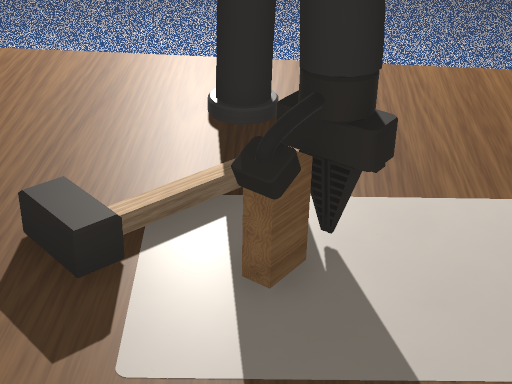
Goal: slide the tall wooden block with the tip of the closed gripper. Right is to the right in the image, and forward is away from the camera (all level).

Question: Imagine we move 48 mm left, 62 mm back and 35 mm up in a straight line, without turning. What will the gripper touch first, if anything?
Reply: The tall wooden block
